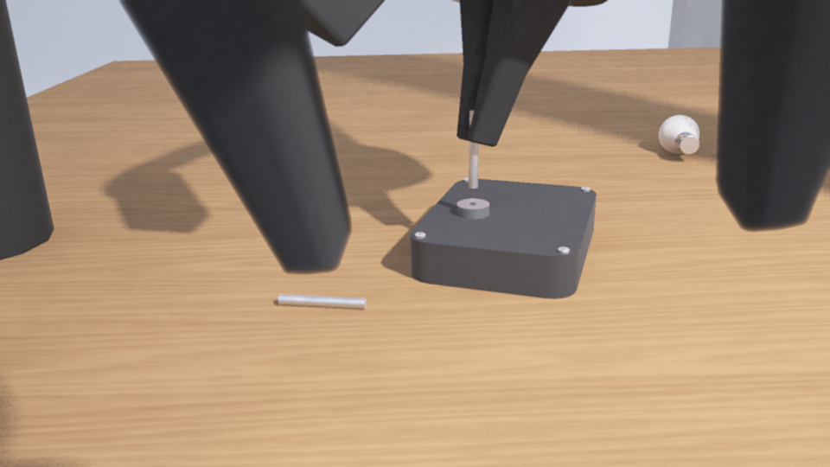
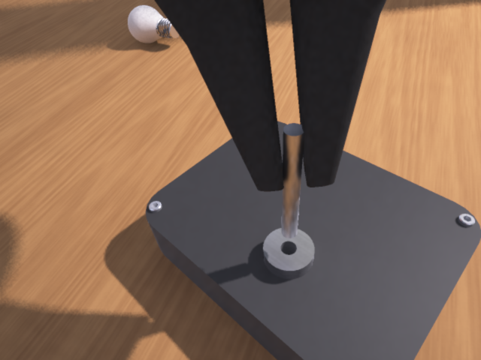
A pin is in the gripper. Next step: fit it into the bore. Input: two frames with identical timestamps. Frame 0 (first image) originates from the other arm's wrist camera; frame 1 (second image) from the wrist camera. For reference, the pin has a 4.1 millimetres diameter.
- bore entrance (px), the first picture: (473, 203)
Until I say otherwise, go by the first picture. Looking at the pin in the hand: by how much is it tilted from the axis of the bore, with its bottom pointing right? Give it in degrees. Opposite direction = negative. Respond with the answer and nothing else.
-0.4
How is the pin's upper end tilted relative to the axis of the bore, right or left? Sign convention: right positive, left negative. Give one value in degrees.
+0.4
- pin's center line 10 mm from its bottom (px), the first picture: (473, 164)
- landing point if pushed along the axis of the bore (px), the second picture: (288, 248)
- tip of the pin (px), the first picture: (473, 187)
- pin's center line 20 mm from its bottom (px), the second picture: (291, 178)
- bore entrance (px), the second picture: (288, 247)
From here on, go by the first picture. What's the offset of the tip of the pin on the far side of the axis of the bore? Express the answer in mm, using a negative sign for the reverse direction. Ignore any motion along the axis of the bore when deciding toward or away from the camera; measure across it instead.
0.0
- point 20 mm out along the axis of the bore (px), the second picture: (290, 201)
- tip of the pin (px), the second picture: (289, 231)
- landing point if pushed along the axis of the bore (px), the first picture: (473, 203)
